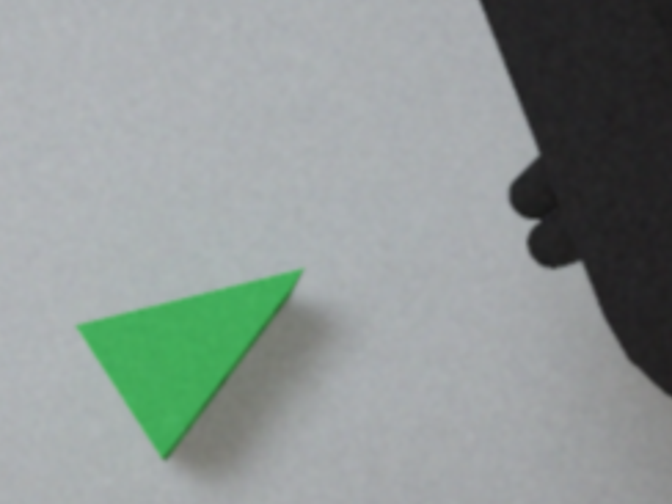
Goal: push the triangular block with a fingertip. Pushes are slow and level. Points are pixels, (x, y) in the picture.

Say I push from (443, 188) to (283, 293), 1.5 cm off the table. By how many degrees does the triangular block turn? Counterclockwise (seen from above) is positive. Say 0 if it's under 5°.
0

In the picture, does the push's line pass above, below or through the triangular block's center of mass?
Through it

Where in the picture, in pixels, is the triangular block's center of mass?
(182, 359)

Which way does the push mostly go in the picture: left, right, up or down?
left
